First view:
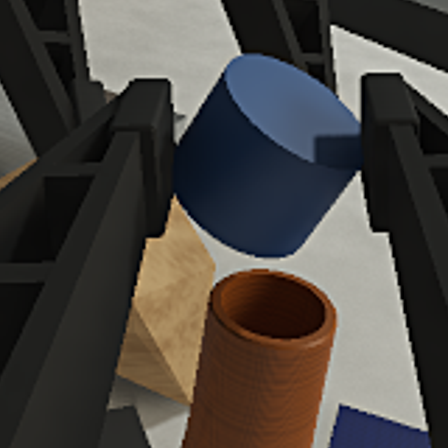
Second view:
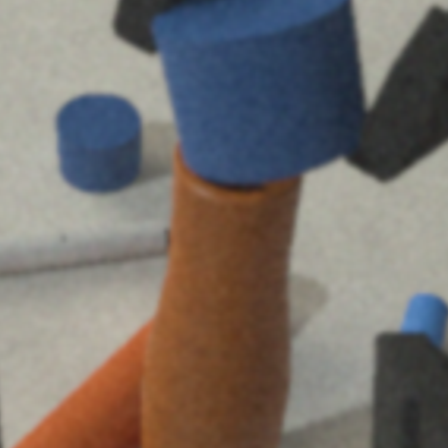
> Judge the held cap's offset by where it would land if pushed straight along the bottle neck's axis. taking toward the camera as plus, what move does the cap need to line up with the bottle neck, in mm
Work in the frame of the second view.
-10.2 mm
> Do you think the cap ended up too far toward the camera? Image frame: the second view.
Yes
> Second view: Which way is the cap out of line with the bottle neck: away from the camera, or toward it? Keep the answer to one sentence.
It is out of line toward the camera.
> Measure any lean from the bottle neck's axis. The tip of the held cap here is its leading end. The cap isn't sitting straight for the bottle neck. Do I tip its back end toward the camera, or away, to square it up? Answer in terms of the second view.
Toward
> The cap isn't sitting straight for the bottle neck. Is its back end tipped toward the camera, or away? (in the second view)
Away
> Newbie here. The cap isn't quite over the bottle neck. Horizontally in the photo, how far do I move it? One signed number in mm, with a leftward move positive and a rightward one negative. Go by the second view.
+4.7 mm
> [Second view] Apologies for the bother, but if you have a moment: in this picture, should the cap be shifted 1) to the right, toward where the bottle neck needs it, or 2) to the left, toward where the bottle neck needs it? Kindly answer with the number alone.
2
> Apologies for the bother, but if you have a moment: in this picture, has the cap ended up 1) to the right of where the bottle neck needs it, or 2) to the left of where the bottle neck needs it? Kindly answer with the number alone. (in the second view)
1
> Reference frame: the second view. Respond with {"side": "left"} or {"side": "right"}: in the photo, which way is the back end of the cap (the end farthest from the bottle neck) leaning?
{"side": "left"}
